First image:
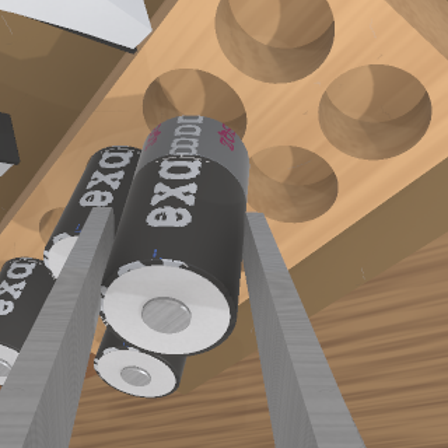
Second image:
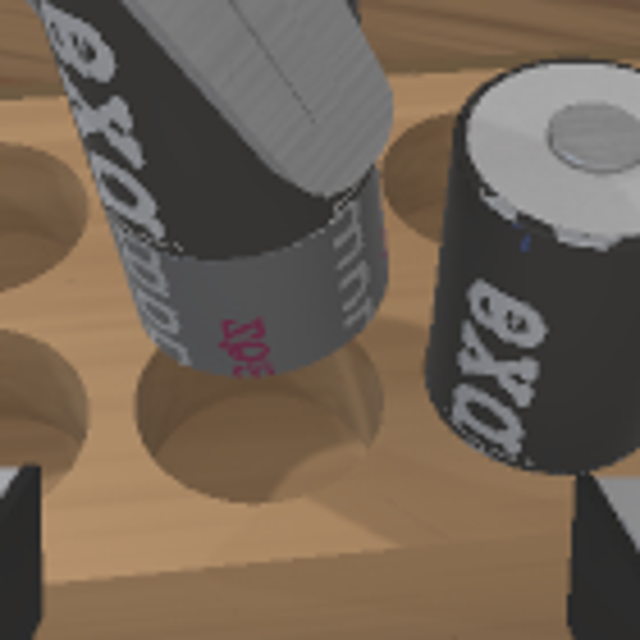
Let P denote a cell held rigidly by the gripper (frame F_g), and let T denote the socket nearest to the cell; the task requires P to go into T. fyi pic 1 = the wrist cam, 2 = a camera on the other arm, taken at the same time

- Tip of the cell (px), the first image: [195, 162]
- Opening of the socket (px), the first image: [194, 116]
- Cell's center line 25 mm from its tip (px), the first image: [183, 227]
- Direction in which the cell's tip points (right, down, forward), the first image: [0.04, -0.67, 0.74]
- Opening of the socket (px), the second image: [259, 398]
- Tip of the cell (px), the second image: [262, 280]
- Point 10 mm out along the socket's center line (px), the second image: [257, 338]
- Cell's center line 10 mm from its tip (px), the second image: [247, 209]
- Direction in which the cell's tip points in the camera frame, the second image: [0.11, 0.68, 0.72]
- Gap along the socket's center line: 14 mm
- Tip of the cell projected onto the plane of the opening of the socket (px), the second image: [264, 364]
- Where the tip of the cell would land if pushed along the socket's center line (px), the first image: [206, 129]
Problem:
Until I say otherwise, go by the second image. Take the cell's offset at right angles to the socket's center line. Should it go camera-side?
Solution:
Yes.
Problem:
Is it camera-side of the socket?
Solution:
No.
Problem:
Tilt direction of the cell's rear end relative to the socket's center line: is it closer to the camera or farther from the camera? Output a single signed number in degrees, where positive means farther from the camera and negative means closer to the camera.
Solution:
+1
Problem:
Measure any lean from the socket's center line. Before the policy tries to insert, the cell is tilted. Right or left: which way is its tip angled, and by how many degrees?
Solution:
Right, 8 degrees
